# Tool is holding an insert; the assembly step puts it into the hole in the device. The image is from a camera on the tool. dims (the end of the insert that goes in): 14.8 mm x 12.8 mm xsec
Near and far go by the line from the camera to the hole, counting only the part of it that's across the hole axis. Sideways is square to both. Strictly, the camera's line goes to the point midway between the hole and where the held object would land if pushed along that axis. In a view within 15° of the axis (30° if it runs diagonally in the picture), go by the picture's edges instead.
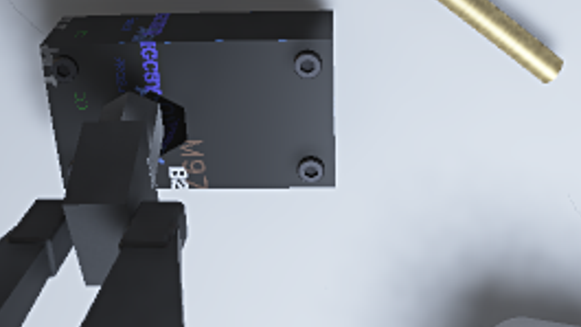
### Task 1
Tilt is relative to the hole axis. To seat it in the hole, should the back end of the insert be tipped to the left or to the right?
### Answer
left
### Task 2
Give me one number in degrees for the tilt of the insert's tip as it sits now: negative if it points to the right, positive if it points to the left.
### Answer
+6°
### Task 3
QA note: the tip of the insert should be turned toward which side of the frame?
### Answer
Right
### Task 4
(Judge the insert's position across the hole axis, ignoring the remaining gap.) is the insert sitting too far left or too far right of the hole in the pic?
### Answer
too far left
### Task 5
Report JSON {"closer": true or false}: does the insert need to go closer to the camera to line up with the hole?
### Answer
{"closer": false}
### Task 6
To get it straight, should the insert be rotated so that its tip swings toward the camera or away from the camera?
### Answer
Away from the camera
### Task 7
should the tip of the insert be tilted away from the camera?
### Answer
yes
